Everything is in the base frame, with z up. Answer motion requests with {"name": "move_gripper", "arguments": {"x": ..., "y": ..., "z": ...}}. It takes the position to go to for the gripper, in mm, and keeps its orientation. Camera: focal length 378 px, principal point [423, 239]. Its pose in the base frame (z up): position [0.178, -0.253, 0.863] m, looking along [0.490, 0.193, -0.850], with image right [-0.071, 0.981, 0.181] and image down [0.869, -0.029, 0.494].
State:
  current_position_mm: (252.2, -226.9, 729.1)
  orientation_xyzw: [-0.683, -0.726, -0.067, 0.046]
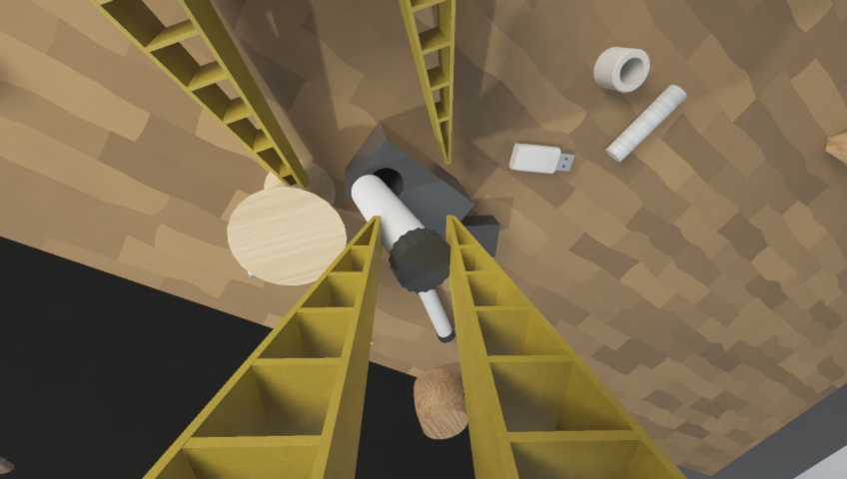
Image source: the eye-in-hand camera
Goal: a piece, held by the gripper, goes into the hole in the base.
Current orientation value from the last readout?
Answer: [-0.683, -0.726, -0.067, 0.046]

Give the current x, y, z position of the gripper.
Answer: (252.2, -226.9, 729.1)

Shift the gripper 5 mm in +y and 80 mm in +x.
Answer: {"name": "move_gripper", "arguments": {"x": 332.2, "y": -221.9, "z": 729.1}}

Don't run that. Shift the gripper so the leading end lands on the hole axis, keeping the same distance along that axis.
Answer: {"name": "move_gripper", "arguments": {"x": 251.3, "y": -216.9, "z": 729.1}}
